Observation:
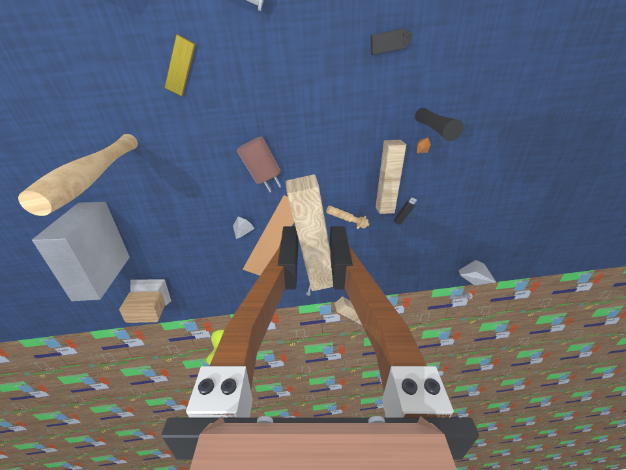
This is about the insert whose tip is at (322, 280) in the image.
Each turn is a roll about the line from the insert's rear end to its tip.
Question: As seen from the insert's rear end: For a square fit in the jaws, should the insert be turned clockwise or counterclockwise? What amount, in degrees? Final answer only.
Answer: Clockwise, 6 degrees
